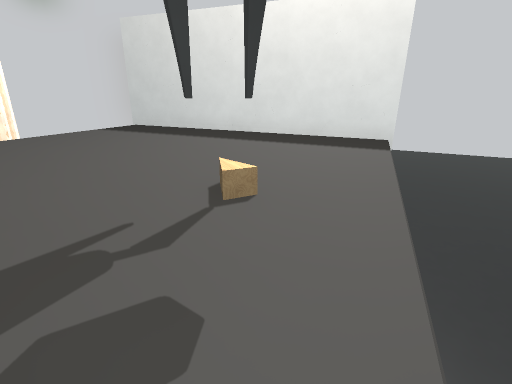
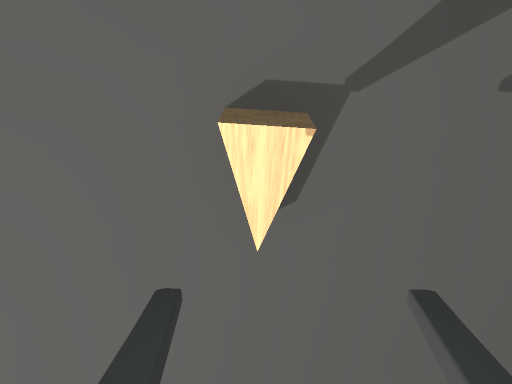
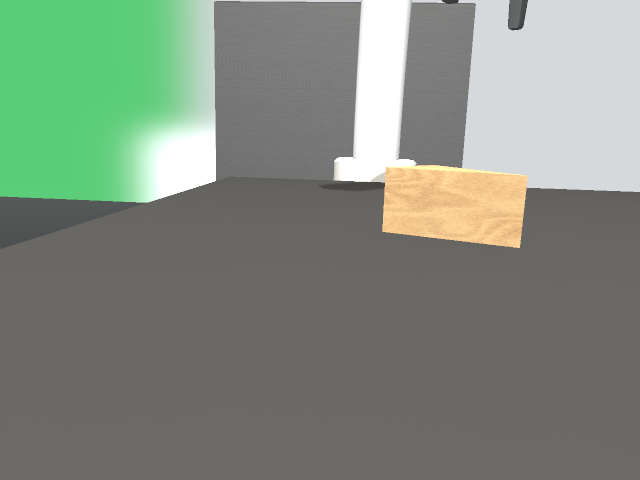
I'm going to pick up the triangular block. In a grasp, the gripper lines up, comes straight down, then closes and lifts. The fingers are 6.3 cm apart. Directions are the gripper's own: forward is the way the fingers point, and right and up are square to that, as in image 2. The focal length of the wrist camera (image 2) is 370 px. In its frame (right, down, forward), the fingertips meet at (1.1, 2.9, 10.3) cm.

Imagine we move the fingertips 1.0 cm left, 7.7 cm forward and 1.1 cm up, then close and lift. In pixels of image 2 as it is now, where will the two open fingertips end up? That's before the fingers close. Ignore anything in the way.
(189, 164) and (327, 165)

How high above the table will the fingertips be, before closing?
2.6 cm

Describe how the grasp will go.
It's held firmly, and lifts cleanly.
